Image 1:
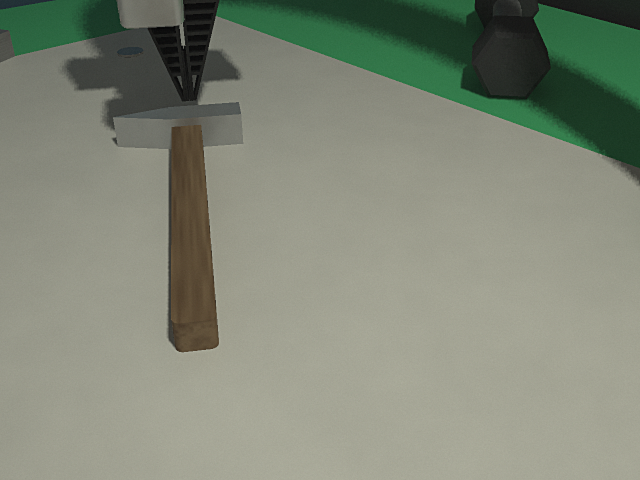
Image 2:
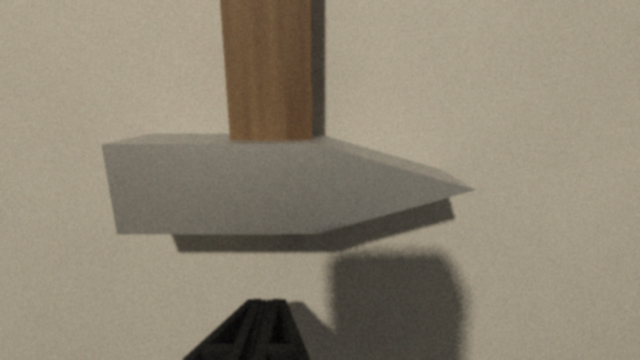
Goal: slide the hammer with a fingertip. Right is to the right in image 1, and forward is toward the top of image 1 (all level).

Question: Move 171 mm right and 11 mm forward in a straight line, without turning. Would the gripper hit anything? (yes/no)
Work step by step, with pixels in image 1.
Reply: Path of the gripper's tip: (189, 97) to (439, 88)
Height above the table: 16 mm to 16 mm
Nothing is in the way.
Answer: no
